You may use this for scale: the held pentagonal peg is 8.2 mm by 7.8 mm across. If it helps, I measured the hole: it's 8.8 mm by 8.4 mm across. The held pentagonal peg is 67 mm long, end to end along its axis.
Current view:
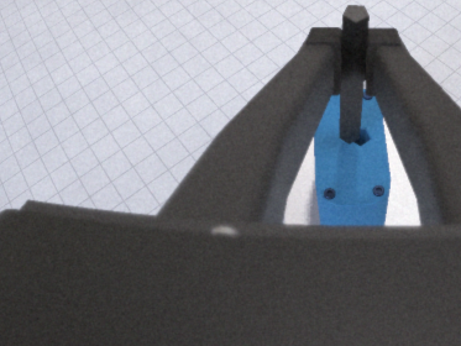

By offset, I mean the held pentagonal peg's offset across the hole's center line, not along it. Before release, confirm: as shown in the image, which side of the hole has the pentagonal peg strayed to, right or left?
Left

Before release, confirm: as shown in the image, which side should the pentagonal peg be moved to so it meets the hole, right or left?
Right

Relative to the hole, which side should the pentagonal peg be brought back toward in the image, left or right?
Right

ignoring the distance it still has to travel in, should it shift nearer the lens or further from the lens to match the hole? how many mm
further from the lens, 3.3 mm

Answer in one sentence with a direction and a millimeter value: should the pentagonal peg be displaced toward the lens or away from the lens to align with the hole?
It should be displaced 3.3 mm away from the lens.

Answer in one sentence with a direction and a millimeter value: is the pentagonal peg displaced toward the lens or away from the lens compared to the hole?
It is displaced 3.3 mm toward the lens.

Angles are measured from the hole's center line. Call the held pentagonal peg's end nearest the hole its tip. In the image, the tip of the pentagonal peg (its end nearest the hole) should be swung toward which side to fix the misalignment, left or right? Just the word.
right

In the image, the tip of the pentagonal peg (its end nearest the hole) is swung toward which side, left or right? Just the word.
left

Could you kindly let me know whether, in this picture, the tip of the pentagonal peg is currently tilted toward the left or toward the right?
The tip is tilted toward the left.
